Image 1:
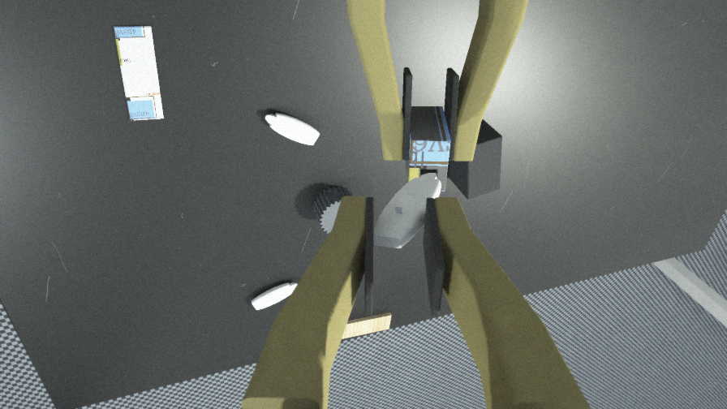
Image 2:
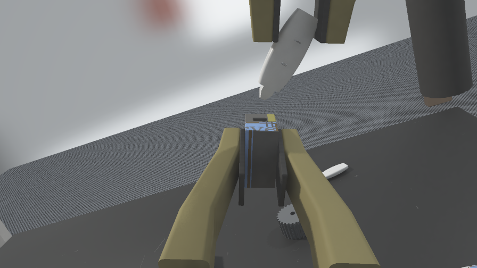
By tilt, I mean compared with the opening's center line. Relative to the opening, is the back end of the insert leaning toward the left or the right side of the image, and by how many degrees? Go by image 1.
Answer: Toward the left side, 25.7 degrees

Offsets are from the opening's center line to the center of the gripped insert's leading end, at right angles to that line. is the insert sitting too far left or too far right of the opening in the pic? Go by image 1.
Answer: too far right

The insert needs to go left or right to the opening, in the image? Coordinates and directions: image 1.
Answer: Left

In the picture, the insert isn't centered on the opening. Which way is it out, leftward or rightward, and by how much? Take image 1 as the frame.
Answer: Rightward, 1.6 mm

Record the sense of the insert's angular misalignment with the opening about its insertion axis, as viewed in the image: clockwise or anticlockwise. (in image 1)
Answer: anticlockwise

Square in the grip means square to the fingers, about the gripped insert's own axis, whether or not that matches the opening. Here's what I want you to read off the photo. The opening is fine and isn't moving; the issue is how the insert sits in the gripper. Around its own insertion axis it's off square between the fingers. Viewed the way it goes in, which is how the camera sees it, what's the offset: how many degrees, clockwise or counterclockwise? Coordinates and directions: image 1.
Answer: 13.9 degrees counterclockwise

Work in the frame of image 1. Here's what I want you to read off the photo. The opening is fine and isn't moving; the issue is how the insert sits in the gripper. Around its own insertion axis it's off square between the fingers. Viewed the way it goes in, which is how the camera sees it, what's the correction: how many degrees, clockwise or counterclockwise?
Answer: 13.9 degrees clockwise

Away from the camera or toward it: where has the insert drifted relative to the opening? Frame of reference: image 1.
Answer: Toward it
